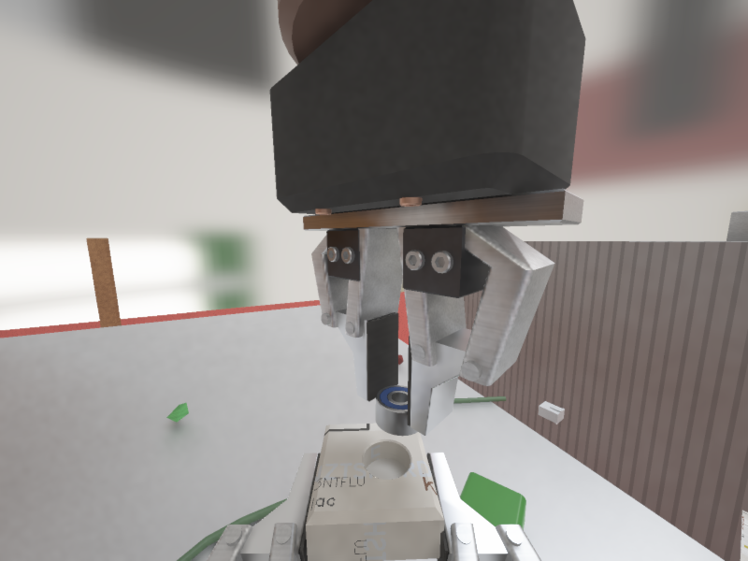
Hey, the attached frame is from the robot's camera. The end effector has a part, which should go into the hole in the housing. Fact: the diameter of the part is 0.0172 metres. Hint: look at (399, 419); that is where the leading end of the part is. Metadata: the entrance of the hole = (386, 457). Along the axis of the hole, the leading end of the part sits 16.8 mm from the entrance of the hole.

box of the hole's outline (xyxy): [363, 440, 410, 478]
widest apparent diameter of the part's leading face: 49 px
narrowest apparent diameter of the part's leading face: 30 px
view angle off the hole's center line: 48°
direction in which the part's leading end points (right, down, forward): [-0.02, 0.99, 0.13]
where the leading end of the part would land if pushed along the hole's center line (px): (399, 460)
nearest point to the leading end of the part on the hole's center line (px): (386, 416)
